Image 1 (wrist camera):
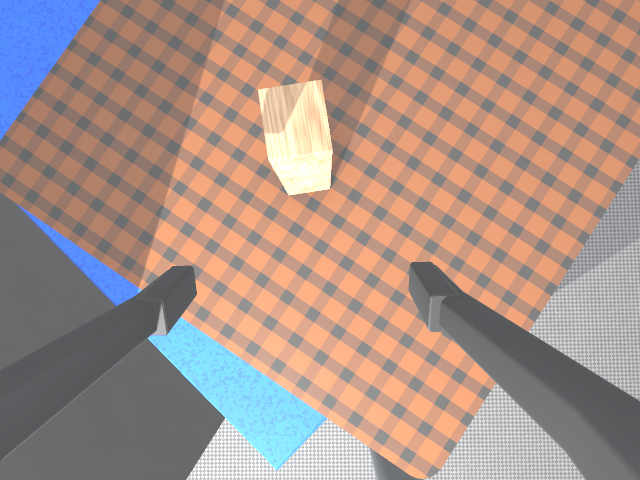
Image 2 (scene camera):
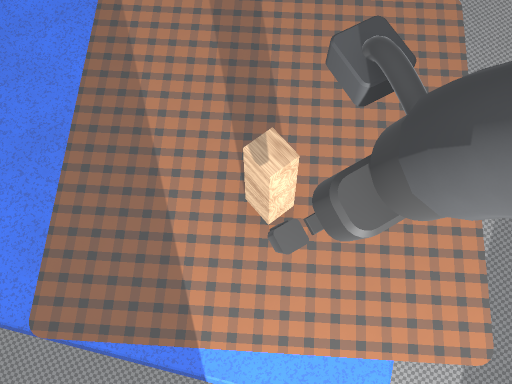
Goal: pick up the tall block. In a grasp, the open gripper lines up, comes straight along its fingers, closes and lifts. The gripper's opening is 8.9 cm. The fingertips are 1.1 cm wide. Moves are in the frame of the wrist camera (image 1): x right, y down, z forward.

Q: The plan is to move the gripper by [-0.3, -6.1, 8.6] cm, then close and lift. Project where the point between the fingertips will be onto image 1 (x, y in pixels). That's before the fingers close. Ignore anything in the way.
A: [304, 171]

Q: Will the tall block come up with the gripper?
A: Yes.

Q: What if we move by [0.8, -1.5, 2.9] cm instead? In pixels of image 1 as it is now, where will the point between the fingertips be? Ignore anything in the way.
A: [321, 243]

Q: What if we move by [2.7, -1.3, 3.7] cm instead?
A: [358, 245]

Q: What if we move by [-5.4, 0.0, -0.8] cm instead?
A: [163, 281]

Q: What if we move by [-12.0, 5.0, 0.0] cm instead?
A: [14, 398]

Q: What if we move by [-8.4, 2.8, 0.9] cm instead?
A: [111, 341]

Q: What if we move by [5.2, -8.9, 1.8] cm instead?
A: [416, 83]

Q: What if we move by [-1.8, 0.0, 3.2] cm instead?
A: [269, 272]

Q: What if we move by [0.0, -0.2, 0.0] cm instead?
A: [301, 275]
